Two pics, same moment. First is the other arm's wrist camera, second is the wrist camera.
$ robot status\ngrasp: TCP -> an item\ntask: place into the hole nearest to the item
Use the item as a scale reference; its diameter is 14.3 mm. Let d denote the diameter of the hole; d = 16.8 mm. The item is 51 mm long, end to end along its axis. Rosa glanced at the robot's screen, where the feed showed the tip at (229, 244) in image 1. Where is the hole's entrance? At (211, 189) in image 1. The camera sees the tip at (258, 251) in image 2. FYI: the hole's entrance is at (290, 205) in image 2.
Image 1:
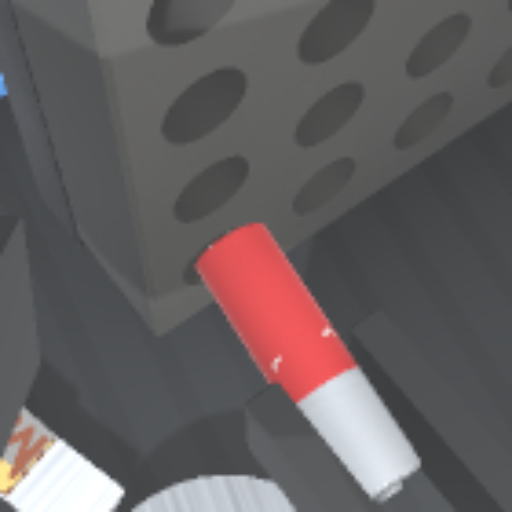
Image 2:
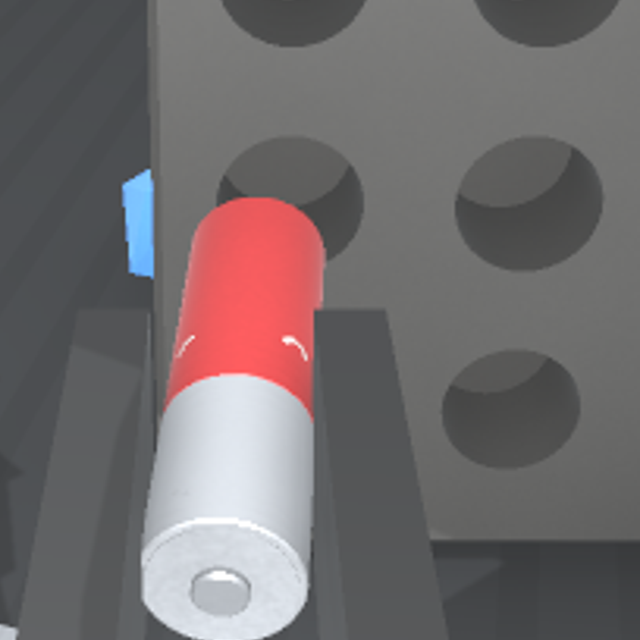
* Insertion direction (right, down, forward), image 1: [-0.62, -0.69, 0.36]
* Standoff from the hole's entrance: 0.0106 m
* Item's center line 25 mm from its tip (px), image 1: (305, 362)

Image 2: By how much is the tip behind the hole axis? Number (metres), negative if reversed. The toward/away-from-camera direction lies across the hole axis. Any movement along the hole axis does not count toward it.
0.0005

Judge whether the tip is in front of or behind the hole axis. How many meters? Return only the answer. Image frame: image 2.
0.0005 m behind
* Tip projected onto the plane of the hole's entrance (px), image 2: (256, 211)
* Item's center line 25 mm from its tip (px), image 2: (242, 396)
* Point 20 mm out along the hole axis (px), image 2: (296, 284)
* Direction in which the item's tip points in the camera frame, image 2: [0.07, -0.56, 0.83]

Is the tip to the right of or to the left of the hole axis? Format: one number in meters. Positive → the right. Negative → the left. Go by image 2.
-0.0038

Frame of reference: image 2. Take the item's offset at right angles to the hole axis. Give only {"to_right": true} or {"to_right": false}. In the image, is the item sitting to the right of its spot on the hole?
{"to_right": false}

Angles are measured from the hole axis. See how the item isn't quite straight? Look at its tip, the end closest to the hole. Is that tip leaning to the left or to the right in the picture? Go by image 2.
Right

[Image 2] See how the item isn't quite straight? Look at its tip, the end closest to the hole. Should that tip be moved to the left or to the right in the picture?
Left
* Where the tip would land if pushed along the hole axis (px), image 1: (194, 202)

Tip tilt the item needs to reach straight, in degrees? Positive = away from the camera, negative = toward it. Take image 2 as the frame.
+8°

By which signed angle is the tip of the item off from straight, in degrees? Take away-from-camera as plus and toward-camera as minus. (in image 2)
-8°
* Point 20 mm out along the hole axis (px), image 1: (278, 269)

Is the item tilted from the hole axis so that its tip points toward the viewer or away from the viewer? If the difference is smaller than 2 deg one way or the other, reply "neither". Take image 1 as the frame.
Toward
